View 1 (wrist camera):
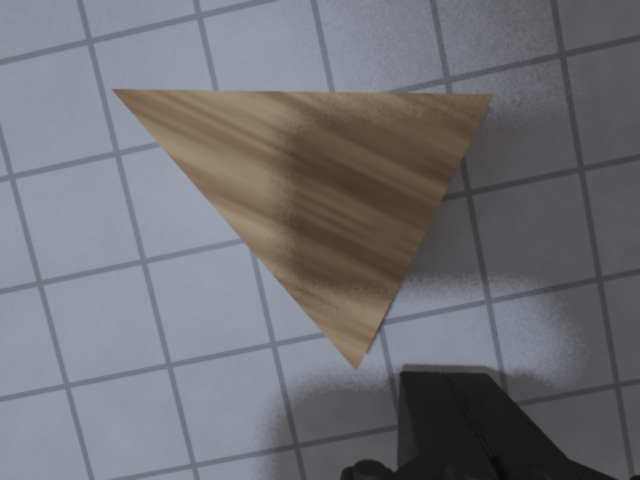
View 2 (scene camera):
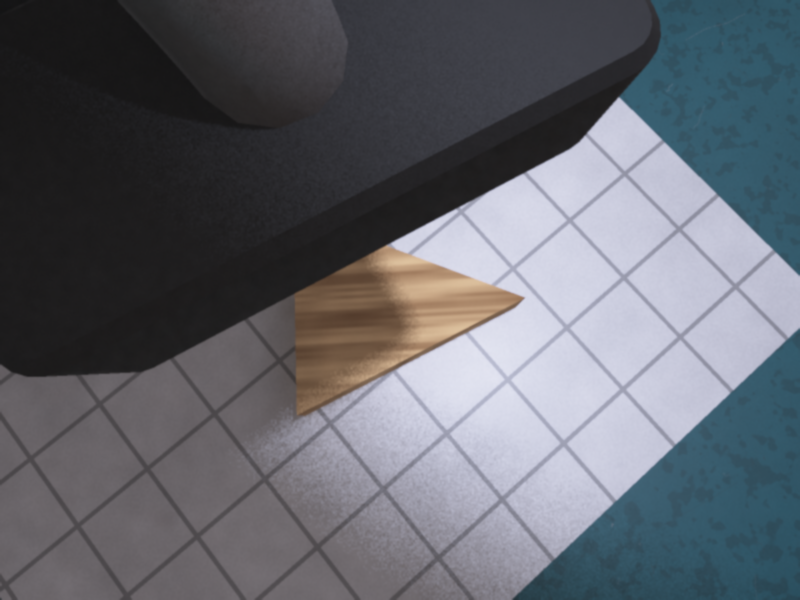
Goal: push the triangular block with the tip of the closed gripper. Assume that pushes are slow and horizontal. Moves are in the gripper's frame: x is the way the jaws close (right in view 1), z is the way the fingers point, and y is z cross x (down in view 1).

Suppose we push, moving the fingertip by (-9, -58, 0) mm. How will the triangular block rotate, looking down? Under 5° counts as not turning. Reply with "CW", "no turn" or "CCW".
CCW
